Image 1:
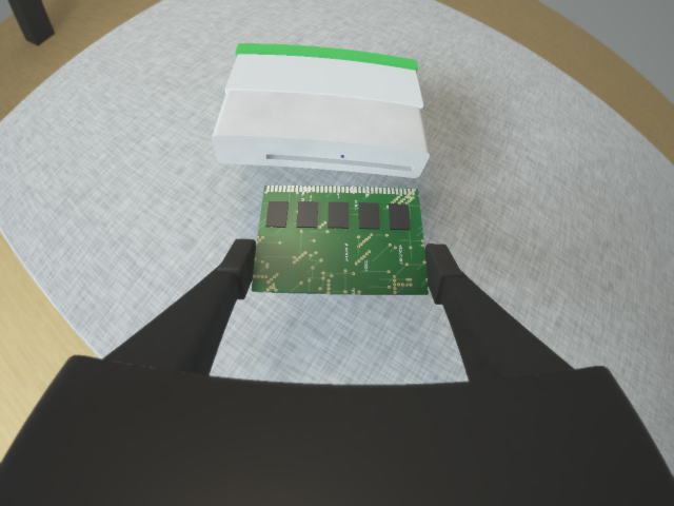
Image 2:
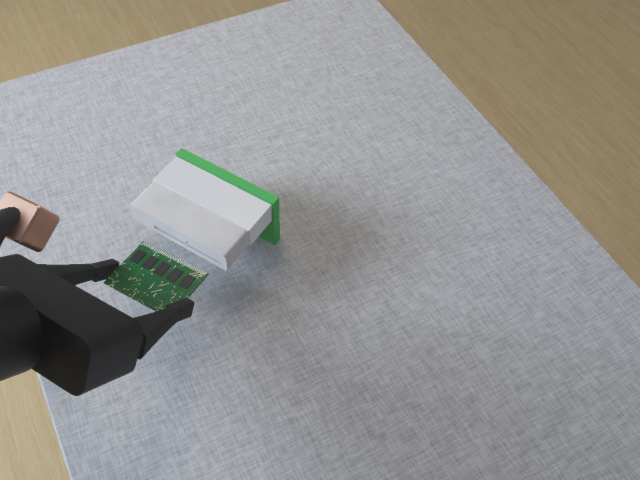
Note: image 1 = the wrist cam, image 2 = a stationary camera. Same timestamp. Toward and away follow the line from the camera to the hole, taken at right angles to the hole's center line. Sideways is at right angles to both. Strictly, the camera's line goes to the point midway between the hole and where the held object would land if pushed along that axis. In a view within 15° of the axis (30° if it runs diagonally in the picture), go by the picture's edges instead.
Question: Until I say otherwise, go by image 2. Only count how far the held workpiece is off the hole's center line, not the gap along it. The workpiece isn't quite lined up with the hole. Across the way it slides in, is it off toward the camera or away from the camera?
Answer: toward

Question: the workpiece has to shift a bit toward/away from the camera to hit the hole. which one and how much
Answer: away, 1 mm

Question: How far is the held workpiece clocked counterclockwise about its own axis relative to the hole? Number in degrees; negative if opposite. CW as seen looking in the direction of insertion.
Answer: 6.1

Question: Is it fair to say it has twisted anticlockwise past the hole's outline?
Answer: Yes

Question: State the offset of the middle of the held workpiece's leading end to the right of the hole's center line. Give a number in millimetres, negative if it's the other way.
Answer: -1

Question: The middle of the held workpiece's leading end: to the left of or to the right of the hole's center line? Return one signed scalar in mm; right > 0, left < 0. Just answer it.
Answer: -1

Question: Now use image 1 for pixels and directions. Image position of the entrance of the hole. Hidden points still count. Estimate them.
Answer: [341, 161]

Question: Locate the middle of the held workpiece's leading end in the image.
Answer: [341, 186]

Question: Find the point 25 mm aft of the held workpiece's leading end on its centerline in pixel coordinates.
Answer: [340, 232]

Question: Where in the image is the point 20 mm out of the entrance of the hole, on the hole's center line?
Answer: [340, 194]

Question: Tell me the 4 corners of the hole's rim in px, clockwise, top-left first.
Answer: [265, 154], [414, 167], [412, 171], [266, 158]

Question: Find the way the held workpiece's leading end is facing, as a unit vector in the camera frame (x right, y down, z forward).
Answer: [0.02, -0.91, 0.41]

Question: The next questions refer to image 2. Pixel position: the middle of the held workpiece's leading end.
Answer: [175, 257]

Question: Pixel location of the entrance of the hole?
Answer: [187, 245]

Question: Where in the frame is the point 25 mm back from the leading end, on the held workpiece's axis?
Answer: [157, 276]

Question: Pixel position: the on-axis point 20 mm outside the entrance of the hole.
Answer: [173, 260]

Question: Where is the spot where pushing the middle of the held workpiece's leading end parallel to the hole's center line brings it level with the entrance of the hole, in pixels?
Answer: [187, 244]

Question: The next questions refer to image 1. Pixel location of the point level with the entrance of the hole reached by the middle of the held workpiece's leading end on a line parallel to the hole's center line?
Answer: [341, 159]
